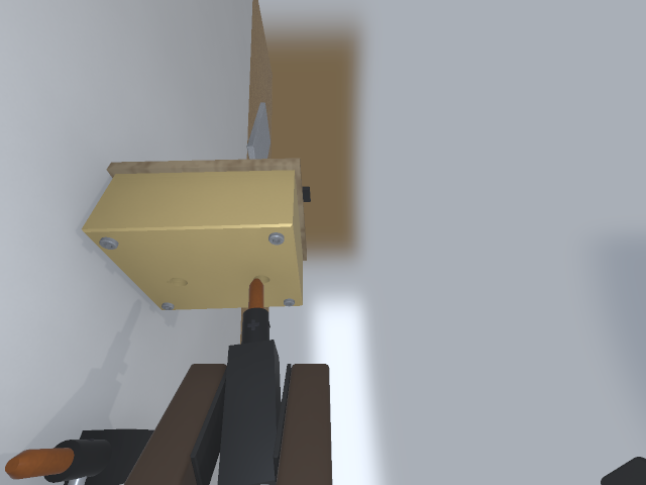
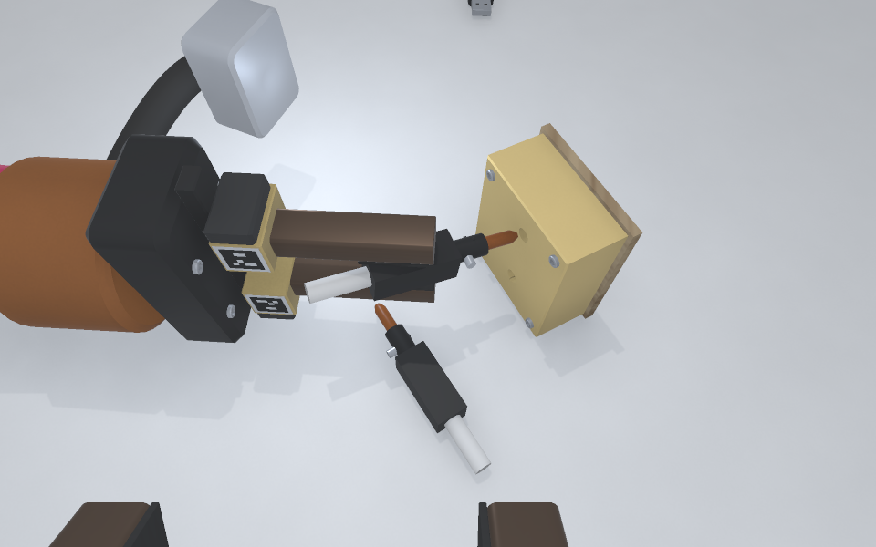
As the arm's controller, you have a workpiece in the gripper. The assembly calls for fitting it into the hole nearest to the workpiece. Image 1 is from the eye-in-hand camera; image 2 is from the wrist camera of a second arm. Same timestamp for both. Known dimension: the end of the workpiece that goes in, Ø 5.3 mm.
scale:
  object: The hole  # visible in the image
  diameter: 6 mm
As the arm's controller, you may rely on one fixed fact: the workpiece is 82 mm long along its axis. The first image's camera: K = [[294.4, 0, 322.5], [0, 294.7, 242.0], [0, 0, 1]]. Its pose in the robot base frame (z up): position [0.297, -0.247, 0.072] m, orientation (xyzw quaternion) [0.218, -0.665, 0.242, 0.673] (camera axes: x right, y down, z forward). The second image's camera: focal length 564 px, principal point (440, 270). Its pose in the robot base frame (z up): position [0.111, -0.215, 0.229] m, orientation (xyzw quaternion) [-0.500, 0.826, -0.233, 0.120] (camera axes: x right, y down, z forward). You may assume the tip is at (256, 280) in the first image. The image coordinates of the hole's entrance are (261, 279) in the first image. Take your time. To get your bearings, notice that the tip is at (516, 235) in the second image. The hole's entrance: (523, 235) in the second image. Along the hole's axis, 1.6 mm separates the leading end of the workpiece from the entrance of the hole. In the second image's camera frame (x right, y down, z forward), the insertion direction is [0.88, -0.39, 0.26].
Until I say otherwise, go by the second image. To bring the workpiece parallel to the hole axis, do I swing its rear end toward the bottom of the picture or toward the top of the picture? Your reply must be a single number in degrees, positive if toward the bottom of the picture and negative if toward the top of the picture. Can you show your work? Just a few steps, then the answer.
Tip at (516, 235)
50 mm back along its center line: (394, 268)
If it were straight, that would be at (399, 286)
The difference has a component of 18.2 px toward the top of the picture
At about 2.77 px/mm, that's 18.2 / 2.77 = 6.6 mm
Its rear end leans asin(6.6 / 50) = 8° that way, so its tip points toward the bottom of the picture
Final answer: 8

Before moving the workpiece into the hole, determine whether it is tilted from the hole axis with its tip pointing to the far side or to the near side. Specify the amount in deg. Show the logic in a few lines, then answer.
If it were straight, the workpiece would be seen about 66° from end-on
It's seen about 64° from end-on
Its rear end leans 66 - 64 = 2° to the near side, so its tip points to the far side
Final answer: 2 degrees to the far side

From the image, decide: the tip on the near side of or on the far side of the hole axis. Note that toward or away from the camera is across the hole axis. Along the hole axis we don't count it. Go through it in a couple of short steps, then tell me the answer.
The second image: tip at (516, 235), hole at (523, 235)
The first image: tip at (256, 280), hole at (261, 279)
Let g be the gap along the axis, d the offset away from the second image's camera, and s the offset downward in the second image
s ≈ -1.2 mm
In the second image it looks 2.4 mm out along the axis: 0.91 g + 0.41 d = 2.4
In the first image it looks -1.9 mm across the axis (right is positive): -0.97 d - 0.25 s = -1.9
Solving: g = 1.6 mm, d = 2.3 mm
Final answer: Far side
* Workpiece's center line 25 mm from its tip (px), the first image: (255, 344)
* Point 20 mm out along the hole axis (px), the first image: (256, 330)
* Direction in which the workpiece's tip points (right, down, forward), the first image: [-0.14, -0.72, 0.68]
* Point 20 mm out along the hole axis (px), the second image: (478, 255)
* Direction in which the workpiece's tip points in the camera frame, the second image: [0.91, -0.26, 0.31]
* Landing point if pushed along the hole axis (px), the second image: (519, 233)
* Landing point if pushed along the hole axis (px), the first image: (257, 276)

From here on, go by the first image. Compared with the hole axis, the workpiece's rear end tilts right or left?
Right

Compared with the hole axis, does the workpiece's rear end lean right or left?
Right
